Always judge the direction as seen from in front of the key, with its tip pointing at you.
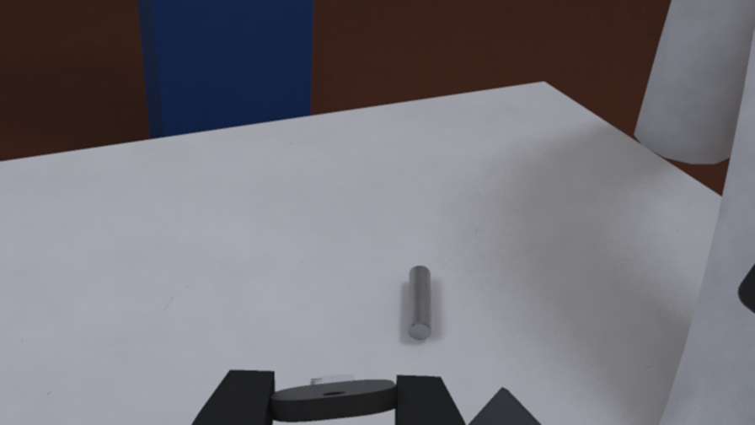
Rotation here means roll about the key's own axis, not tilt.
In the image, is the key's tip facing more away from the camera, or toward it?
Away
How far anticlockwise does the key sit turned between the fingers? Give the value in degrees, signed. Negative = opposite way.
-7
